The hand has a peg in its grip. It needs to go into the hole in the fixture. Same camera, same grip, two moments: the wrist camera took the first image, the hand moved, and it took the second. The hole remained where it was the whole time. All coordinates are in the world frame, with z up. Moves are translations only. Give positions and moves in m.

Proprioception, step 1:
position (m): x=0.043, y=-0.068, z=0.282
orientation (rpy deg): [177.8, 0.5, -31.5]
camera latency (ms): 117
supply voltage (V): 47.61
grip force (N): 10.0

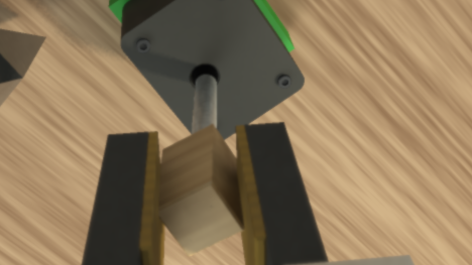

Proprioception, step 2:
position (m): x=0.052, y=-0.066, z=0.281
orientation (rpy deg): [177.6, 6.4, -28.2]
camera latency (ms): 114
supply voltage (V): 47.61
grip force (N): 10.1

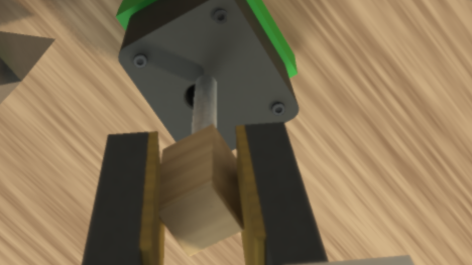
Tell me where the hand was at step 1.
x=0.043, y=-0.068, z=0.282
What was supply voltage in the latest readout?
47.61 V
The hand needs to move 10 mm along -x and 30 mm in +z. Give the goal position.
x=0.042, y=-0.066, z=0.311
